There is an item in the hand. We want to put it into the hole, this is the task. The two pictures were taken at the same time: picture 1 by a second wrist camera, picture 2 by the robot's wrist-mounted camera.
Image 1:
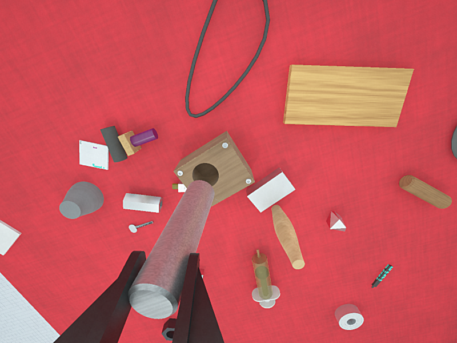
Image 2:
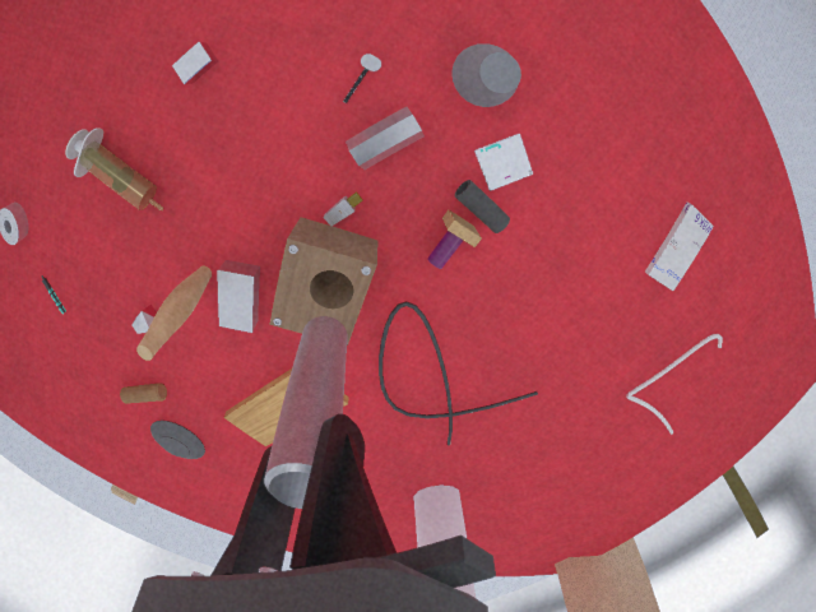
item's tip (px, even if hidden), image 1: (201,191)
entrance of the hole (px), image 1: (205,175)
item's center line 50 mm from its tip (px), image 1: (185,227)
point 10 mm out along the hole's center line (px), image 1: (204,179)
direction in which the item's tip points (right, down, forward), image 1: [0.12, -0.43, 0.89]
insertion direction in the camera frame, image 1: [-0.01, -0.36, 0.93]
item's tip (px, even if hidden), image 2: (325,334)
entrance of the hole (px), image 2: (331,290)
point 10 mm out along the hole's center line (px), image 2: (329,298)
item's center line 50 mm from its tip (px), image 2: (315,389)
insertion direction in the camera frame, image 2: [-0.06, -0.54, 0.84]
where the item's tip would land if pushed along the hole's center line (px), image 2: (334,293)
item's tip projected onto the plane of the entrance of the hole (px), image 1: (205,173)
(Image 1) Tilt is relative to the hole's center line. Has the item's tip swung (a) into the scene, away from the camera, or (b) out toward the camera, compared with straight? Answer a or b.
b
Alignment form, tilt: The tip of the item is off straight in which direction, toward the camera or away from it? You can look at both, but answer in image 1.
The tip is off straight by 6.4° toward the camera.
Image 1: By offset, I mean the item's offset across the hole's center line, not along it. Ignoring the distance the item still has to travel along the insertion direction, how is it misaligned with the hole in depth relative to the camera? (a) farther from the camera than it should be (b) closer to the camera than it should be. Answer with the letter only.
b
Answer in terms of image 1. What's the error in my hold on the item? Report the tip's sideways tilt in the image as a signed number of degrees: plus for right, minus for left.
5.8°
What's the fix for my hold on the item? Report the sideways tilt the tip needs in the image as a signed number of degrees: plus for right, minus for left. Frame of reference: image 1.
-5.8°
